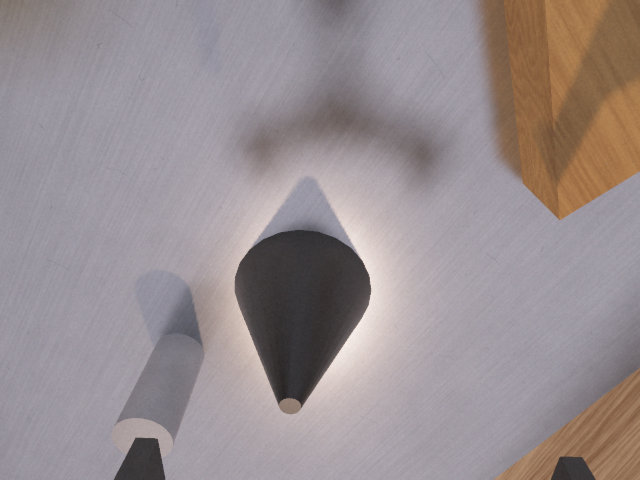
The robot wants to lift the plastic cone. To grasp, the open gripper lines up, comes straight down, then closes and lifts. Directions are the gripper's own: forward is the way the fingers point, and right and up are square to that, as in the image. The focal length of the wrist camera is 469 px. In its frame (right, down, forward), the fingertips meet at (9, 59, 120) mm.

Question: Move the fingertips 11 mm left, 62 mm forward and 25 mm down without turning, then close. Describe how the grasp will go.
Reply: It's held firmly, and lifts cleanly.

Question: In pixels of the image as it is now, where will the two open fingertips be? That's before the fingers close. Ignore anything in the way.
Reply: (192, 365) and (441, 375)

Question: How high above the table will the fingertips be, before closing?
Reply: 45 mm

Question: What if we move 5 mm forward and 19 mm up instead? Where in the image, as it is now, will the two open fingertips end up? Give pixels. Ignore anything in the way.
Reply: (157, 392) and (561, 410)
